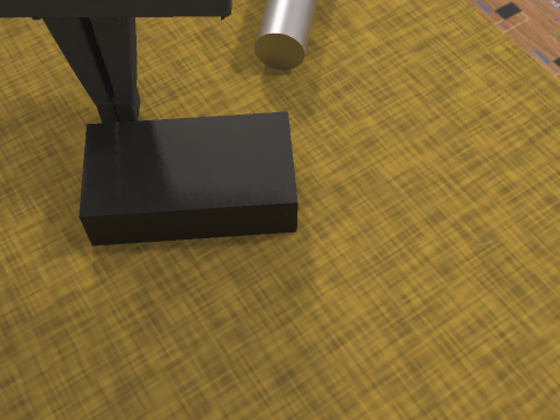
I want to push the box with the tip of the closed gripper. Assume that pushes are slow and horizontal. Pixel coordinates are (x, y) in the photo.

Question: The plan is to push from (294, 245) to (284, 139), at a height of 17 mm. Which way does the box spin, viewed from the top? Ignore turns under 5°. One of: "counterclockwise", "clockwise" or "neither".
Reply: counterclockwise

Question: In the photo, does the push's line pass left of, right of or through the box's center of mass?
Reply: Right of it

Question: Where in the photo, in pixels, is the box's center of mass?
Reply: (191, 177)
